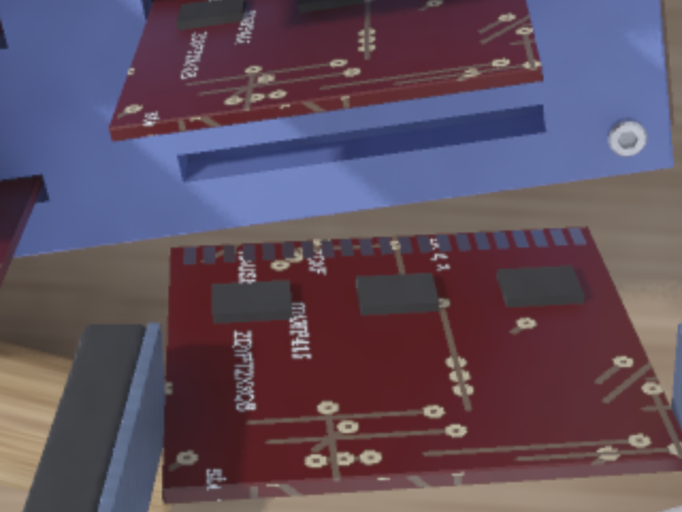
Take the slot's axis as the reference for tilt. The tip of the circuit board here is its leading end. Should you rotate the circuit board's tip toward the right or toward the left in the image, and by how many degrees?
Toward the right, 6°
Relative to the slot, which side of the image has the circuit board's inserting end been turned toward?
Left
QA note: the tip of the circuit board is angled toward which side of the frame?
Left
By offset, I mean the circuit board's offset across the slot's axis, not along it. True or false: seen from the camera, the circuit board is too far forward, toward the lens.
True
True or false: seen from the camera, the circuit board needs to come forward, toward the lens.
False
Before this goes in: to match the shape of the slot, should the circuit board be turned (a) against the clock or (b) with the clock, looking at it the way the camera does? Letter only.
a
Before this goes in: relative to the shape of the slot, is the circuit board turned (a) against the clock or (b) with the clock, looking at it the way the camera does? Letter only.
b
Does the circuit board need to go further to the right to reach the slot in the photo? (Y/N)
N
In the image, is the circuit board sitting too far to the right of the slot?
Yes
